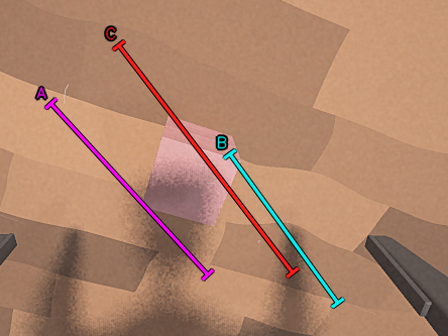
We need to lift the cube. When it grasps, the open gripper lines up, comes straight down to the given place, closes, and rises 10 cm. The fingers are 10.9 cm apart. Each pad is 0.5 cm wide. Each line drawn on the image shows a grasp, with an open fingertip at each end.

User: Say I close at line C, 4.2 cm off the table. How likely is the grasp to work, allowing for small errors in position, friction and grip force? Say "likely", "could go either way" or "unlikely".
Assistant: unlikely
